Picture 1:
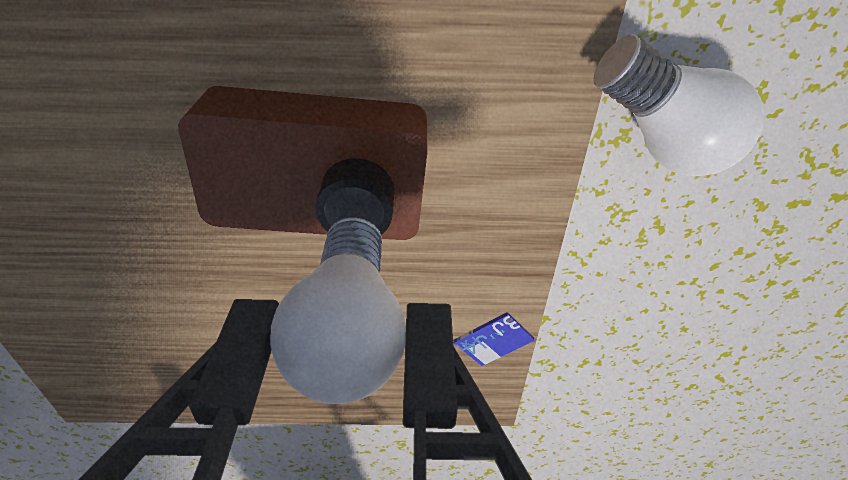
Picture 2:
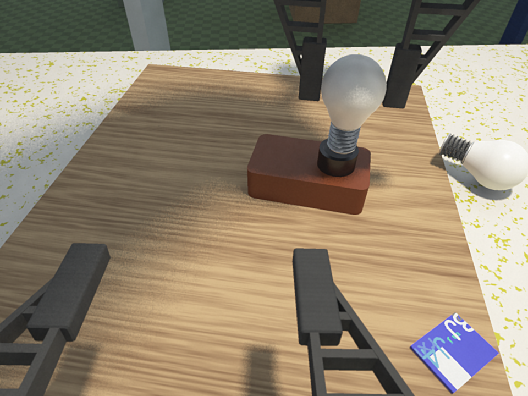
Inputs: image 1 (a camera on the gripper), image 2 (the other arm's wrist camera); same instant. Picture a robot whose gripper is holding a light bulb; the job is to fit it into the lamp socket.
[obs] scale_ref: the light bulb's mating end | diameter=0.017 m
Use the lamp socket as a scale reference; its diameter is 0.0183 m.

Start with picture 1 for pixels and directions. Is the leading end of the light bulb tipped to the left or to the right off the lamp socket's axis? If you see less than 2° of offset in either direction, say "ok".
ok
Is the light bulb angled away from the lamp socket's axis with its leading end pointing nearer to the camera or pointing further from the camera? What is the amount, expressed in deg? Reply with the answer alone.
nearer, 1°
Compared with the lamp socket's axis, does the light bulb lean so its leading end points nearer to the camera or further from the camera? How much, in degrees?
nearer, 1°
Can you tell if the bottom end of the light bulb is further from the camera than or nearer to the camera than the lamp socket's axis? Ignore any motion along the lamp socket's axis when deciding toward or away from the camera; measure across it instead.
further
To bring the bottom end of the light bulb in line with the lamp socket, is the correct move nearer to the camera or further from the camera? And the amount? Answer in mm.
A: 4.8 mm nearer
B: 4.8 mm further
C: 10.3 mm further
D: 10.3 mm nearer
A
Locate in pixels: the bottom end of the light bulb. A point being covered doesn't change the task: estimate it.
(354, 238)
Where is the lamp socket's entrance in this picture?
(354, 212)
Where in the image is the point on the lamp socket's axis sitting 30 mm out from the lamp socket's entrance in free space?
(341, 280)
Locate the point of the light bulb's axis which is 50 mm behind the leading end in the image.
(332, 380)
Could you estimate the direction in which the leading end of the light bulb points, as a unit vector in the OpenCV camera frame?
[-0.01, -0.64, 0.77]
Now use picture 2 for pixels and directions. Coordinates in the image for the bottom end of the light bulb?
(341, 145)
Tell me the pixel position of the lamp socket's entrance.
(338, 148)
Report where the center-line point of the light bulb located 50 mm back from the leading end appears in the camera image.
(358, 63)
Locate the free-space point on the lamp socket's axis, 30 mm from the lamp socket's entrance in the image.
(347, 104)
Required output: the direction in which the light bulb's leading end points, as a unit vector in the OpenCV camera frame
[-0.01, 0.70, 0.72]
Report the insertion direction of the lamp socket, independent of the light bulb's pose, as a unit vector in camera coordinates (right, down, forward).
[-0.01, 0.71, 0.71]
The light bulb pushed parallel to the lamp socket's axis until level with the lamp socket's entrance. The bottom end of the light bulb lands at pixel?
(339, 153)
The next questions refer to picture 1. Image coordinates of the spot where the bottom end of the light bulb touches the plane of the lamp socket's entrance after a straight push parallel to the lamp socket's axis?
(356, 225)
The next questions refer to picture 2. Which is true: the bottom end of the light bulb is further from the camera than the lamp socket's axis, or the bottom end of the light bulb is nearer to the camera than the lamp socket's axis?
nearer
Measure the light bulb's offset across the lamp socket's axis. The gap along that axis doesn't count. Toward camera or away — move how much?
4.9 mm away from the camera.
